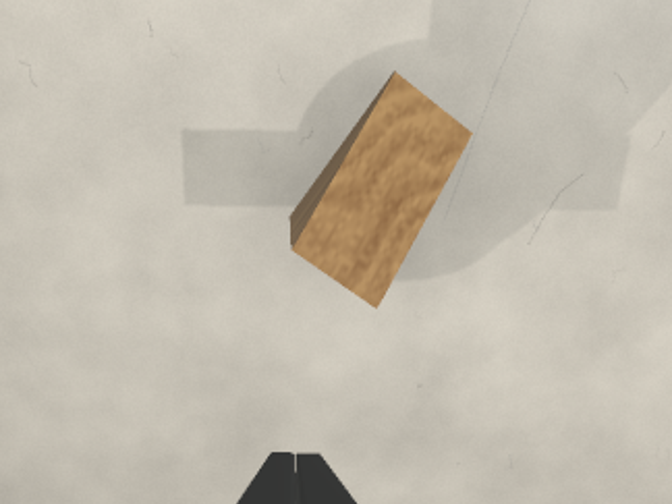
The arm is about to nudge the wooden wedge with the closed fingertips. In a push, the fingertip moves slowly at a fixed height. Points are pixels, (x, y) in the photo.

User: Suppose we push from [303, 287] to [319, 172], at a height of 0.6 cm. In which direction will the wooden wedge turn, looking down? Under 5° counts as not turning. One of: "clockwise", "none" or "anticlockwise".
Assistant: clockwise
